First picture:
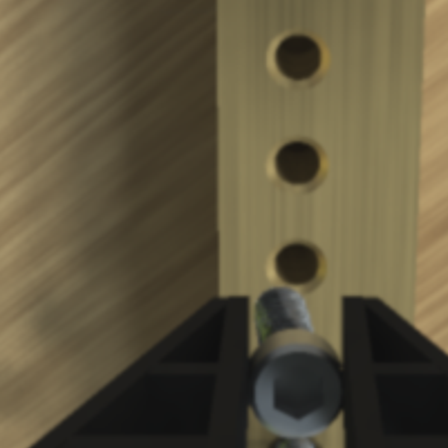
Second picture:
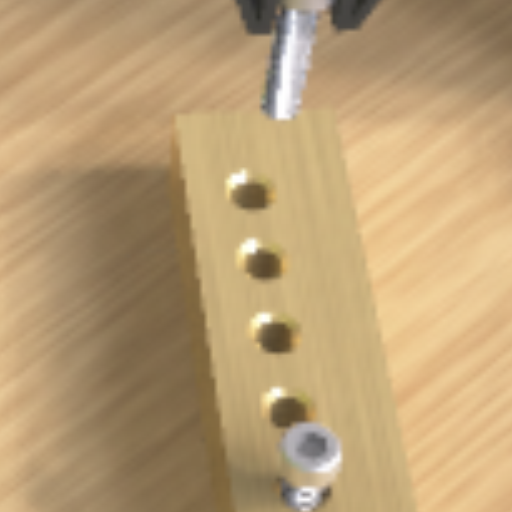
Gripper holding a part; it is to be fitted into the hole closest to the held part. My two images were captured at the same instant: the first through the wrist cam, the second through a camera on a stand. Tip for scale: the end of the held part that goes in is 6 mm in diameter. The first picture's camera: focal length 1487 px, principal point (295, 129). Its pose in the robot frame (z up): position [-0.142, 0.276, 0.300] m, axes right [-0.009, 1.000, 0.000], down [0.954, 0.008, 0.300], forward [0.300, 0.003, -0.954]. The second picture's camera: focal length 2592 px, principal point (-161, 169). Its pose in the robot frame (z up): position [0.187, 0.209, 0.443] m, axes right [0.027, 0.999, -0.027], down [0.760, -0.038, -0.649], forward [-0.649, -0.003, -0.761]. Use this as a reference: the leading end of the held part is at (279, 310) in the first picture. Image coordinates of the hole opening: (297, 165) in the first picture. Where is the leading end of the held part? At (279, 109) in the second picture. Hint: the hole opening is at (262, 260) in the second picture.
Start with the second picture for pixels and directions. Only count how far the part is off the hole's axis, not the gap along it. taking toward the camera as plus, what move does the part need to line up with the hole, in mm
-3.4 mm
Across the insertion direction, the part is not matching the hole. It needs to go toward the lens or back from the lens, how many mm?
Back from the lens, 3.4 mm.
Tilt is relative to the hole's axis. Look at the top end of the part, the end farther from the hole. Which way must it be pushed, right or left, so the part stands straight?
Left
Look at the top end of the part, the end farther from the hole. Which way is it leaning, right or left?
Right
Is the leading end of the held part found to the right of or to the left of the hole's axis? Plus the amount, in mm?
left, 1.2 mm
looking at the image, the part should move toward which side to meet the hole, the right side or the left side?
the right side
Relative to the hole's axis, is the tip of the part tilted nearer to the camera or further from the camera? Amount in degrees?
nearer, 9.0°
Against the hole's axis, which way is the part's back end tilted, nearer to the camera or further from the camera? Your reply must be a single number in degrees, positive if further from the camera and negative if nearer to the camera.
9.0
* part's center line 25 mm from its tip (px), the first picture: (296, 384)
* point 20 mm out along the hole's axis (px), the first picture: (297, 217)
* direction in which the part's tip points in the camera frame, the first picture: [-0.07, -0.16, 0.98]
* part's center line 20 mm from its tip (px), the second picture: (299, 5)
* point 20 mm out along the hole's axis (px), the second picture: (275, 182)
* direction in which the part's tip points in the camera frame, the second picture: [-0.04, 0.75, 0.66]
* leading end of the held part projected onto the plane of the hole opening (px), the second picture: (253, 274)
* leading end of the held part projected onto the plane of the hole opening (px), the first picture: (282, 186)
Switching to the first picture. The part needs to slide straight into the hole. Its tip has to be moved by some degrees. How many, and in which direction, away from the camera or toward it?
8.3 degrees, toward the camera.
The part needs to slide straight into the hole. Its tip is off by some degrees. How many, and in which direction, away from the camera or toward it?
8.3 degrees, away from the camera.
